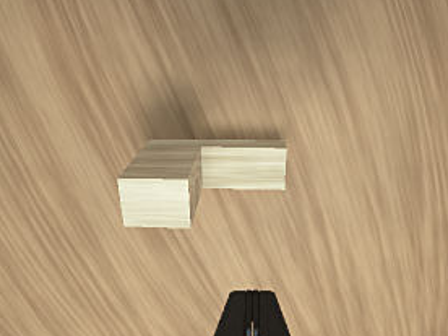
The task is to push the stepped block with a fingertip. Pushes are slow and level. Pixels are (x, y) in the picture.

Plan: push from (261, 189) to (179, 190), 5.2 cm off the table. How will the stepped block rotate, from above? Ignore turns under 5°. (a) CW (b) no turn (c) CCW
b
